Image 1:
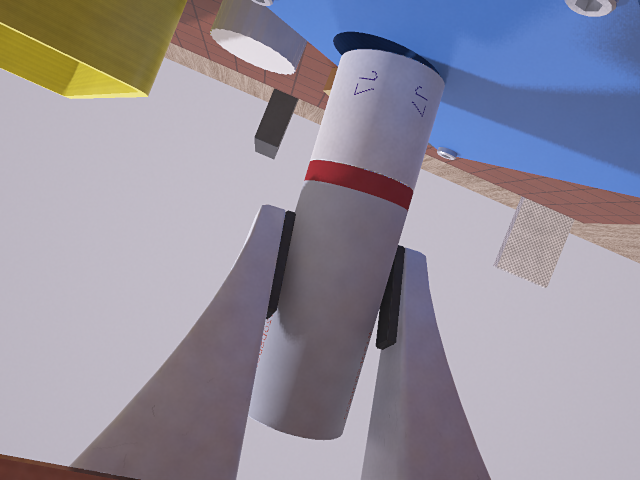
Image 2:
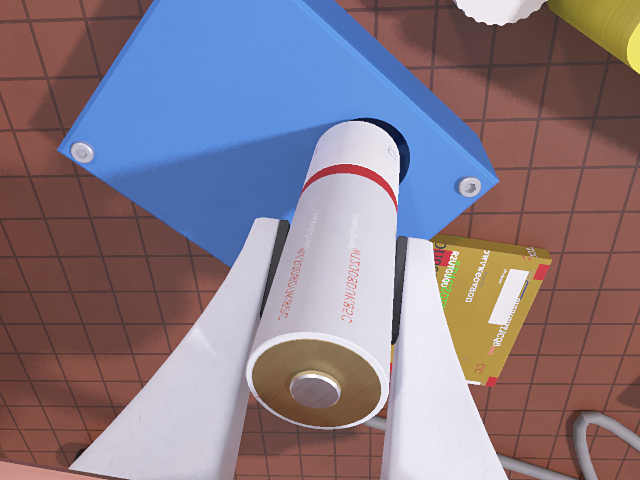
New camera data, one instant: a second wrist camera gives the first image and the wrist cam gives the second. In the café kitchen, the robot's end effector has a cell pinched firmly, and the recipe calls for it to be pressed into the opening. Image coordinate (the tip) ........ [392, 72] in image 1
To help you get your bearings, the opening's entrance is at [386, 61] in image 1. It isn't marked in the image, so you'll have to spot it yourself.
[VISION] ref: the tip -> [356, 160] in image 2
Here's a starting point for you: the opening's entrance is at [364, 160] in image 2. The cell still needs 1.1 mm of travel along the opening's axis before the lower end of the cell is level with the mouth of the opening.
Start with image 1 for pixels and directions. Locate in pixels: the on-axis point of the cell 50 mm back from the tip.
[319, 317]
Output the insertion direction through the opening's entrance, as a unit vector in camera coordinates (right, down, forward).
[0.38, -0.93, 0.00]
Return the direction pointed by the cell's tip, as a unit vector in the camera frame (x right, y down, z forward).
[0.29, -0.96, 0.03]
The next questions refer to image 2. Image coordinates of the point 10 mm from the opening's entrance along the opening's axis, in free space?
[365, 179]
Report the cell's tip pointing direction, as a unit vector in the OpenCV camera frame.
[0.14, -0.58, 0.80]
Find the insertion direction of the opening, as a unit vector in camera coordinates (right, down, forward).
[0.04, -0.55, 0.83]
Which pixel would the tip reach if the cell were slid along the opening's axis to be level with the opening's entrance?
[356, 158]
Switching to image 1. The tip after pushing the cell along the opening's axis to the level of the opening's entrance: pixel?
[394, 67]
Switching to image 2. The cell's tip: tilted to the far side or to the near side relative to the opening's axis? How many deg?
Near side, 2°
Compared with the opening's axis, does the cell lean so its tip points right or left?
Right
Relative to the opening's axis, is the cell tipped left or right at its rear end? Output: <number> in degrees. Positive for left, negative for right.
5
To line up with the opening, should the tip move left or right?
Right
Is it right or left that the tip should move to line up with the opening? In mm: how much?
Right, 2.0 mm
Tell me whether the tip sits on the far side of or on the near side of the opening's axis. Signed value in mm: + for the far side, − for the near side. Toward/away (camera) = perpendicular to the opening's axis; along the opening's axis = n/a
-0.7
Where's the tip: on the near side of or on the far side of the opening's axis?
Near side
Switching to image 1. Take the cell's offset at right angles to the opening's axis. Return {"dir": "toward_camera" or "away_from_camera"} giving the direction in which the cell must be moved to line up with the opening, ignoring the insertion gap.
{"dir": "toward_camera"}
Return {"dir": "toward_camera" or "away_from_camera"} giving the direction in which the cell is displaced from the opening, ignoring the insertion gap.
{"dir": "away_from_camera"}
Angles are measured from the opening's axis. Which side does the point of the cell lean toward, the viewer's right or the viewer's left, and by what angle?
The viewer's left, 6°
